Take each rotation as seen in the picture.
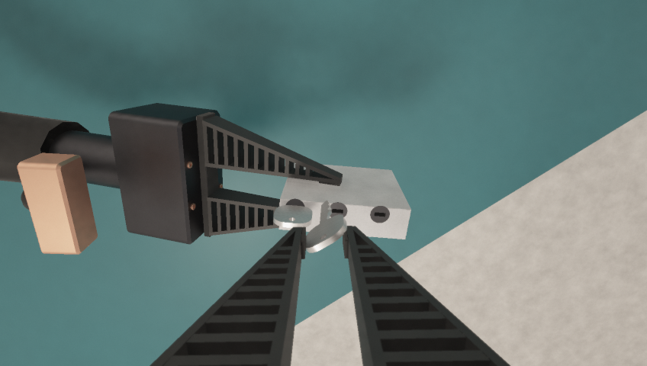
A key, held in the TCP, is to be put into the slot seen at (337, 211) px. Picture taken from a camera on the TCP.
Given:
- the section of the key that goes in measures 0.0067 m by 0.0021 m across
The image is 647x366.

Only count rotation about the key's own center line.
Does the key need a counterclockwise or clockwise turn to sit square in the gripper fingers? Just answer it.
clockwise
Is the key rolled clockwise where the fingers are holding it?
no
